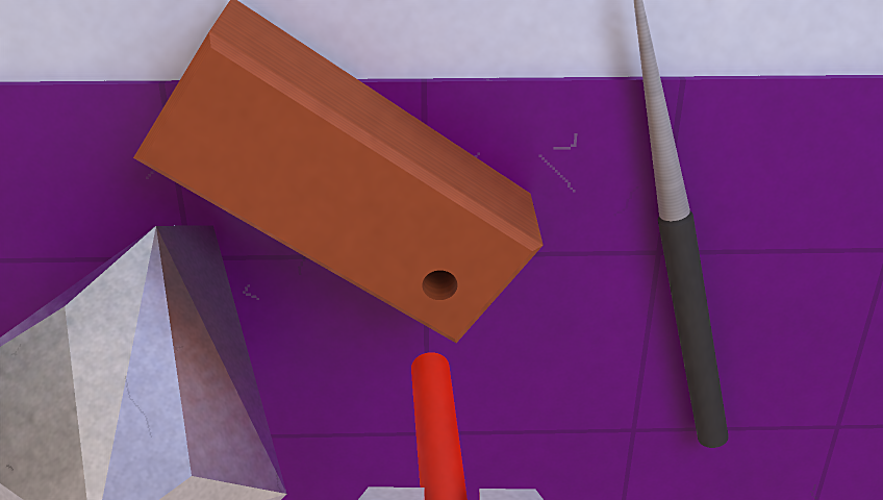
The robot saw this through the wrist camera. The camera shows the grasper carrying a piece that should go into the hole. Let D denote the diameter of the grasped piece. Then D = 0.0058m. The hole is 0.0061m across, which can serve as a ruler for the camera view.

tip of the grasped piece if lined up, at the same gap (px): [443, 366]
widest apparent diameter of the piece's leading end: 38 px
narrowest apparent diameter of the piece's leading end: 30 px
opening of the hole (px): [439, 285]
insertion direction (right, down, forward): [-0.02, -0.50, 0.86]
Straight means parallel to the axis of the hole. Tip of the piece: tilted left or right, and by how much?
Left by 2.9°
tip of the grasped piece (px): [430, 367]
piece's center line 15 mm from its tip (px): [437, 436]
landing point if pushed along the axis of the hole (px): [428, 287]
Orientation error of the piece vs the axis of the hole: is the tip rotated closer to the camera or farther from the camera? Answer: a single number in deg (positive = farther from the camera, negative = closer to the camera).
-0.2
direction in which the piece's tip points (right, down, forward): [-0.08, -0.51, 0.86]
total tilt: 3.0°
